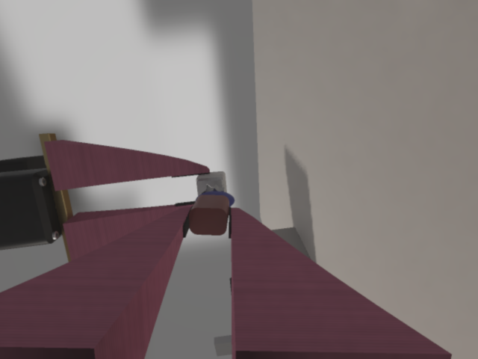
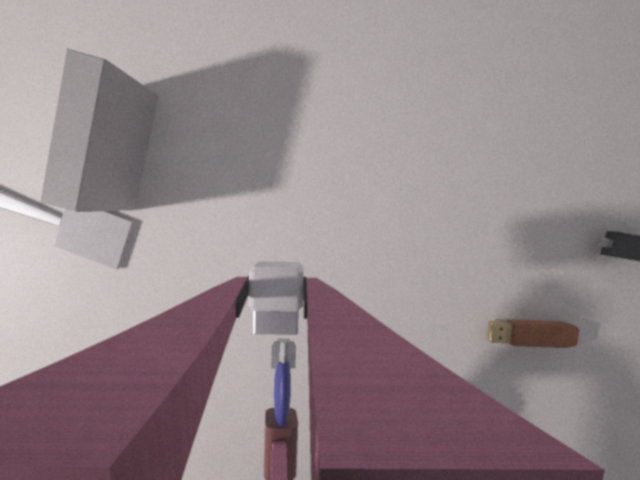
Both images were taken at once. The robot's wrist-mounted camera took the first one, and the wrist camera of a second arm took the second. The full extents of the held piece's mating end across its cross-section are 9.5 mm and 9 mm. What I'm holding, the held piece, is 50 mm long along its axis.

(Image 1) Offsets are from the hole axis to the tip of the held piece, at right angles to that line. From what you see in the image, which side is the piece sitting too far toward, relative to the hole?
The right
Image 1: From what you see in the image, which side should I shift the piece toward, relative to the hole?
The left
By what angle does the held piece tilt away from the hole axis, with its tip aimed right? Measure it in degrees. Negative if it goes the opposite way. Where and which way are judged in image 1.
+3
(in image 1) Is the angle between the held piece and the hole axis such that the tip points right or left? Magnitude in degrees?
3° right
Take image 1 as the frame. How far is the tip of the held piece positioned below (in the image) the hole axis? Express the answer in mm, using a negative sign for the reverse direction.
-2.9
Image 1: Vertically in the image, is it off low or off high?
High
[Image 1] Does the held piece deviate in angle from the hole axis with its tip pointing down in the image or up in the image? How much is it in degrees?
1° up
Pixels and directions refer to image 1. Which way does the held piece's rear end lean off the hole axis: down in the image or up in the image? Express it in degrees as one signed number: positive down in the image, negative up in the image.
+1
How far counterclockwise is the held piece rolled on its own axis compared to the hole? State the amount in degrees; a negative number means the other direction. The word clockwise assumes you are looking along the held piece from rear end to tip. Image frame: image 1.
-6
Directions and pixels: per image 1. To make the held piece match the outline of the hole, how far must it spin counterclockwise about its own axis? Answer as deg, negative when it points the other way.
+6
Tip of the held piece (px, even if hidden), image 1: (218,190)
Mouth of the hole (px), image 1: (210,192)
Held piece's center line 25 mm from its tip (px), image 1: (214,203)
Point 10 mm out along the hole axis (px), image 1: (209,196)
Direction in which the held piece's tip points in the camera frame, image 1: [0.05, -0.24, 0.97]
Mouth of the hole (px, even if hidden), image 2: (276,327)
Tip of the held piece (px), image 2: (283,340)
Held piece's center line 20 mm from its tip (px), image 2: (282,391)
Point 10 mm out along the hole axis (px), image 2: (276,354)
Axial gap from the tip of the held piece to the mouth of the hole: 6.6 mm
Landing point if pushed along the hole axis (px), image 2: (284,323)
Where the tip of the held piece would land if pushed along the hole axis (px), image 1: (218,188)
